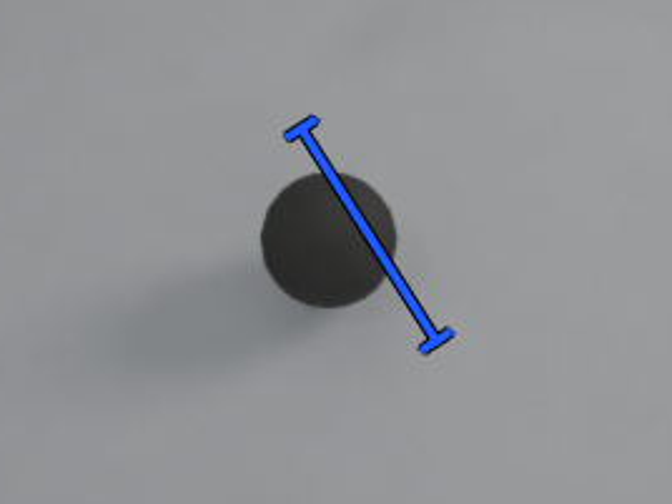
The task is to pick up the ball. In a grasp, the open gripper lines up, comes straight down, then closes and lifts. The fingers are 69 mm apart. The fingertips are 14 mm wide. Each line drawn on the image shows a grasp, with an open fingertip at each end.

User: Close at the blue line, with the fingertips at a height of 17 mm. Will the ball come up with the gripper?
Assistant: Yes
